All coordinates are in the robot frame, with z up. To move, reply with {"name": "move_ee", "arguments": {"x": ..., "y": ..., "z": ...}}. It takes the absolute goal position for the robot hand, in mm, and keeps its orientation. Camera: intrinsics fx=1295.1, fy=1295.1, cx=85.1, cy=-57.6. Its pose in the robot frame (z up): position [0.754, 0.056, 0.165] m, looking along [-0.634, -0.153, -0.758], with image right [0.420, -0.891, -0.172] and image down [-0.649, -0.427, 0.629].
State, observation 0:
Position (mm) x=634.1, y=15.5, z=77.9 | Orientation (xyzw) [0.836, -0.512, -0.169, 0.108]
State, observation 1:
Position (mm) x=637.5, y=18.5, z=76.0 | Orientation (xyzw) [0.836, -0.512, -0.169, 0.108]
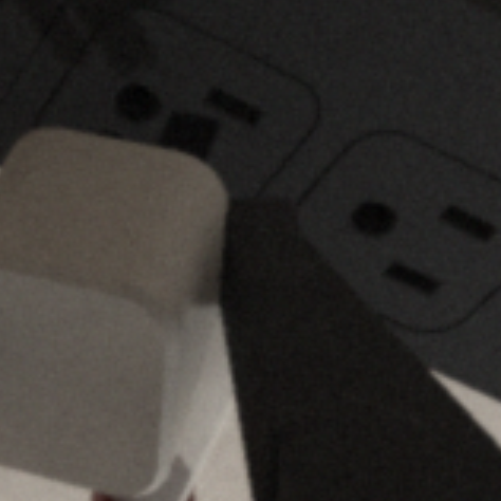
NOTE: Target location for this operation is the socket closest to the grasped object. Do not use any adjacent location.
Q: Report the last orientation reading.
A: [0.836, -0.512, -0.169, 0.108]
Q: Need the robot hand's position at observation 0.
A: x=634.1, y=15.5, z=77.9
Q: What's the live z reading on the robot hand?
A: 76.0
